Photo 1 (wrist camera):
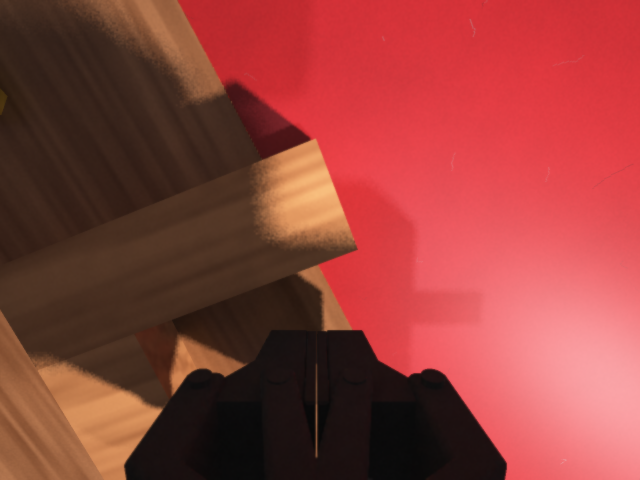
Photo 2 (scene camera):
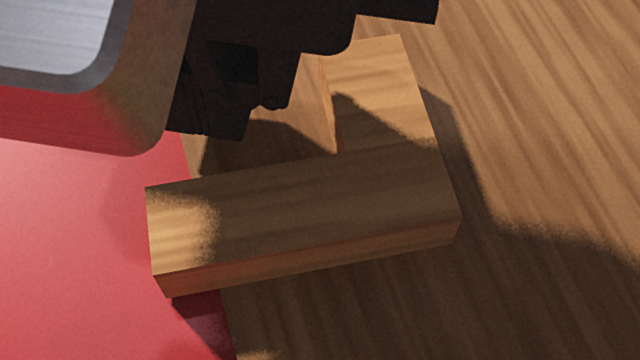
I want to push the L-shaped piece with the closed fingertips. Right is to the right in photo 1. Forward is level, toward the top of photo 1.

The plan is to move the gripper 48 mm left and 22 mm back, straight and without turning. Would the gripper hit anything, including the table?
Yes.

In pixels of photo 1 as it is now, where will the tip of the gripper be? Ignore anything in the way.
[144, 441]
